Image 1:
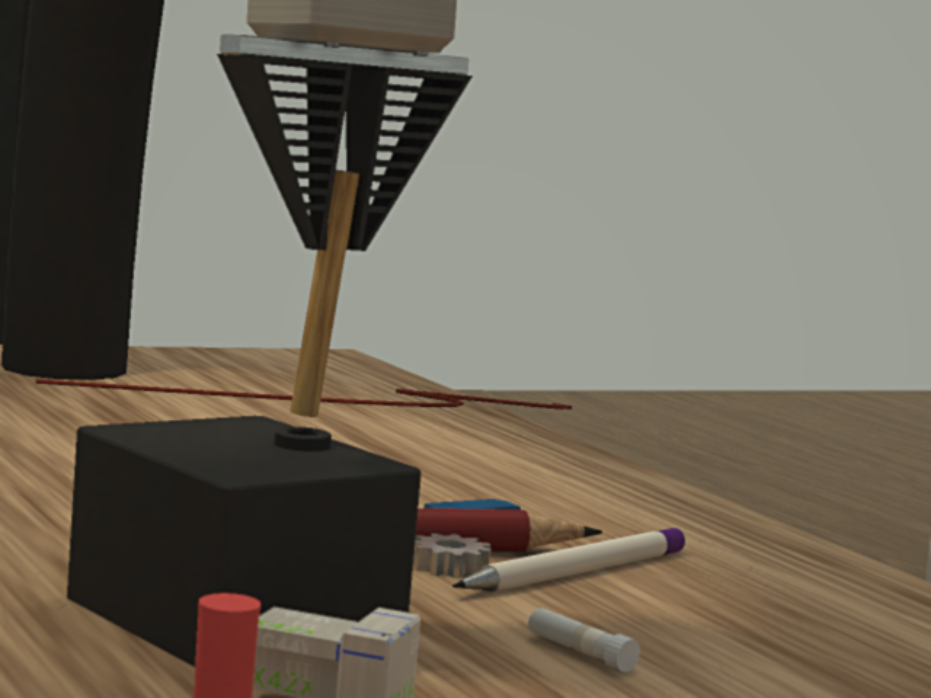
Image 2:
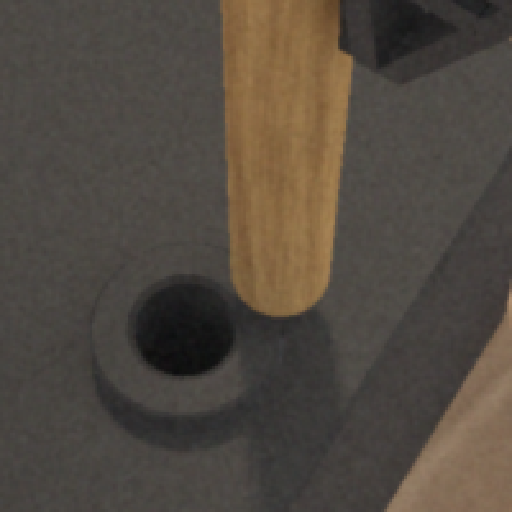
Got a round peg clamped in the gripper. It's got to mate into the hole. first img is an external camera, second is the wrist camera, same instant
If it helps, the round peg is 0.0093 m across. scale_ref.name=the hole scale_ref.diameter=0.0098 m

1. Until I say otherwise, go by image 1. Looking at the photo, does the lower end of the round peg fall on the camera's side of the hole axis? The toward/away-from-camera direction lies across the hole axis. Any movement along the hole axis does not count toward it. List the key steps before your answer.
Image 1: tip at [304, 413], hole at [303, 432]
Image 2: tip at [280, 269], hole at [184, 326]
Let g be the gap along the axis, d the offset away from image 1's camera, and s the offset to the right in image 1
s ≈ -0.3 mm
In image 1 it looks 6.1 mm out along the axis: 0.98 g + 0.19 d = 6.1
In image 2 it looks 9.8 mm across the axis (right is positive): 0.98 d + 0.2 s = 9.8
Solving: g = 4.3 mm, d = 10.1 mm
=> No
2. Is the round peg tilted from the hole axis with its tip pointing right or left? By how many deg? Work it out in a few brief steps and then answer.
Tip at [304, 413]
50 mm back along its center line: [329, 265]
If it were straight, that would be at [315, 263]
The difference has a component of 13.4 px right
At about 3.07 px/mm, that's 13.4 / 3.07 = 4.4 mm
Its tail end leans asin(4.4 / 50) = 5° that way, so its tip points left
=> 5 deg left
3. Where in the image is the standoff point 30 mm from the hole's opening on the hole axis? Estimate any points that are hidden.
[310, 341]
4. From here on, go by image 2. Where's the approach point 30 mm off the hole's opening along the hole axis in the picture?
[159, 175]
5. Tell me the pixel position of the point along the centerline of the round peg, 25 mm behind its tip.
[284, 159]
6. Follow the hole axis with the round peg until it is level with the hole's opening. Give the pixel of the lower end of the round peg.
[281, 288]
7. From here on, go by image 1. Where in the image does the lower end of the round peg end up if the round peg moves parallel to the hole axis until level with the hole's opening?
[303, 426]
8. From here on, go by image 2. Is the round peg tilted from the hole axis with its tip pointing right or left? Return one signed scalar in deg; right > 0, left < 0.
-1
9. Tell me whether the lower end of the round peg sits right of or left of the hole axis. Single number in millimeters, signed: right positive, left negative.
9.6
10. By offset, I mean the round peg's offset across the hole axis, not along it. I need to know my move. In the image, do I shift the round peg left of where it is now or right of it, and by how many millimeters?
Left of it, 9.6 mm
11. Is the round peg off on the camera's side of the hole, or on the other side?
the other side
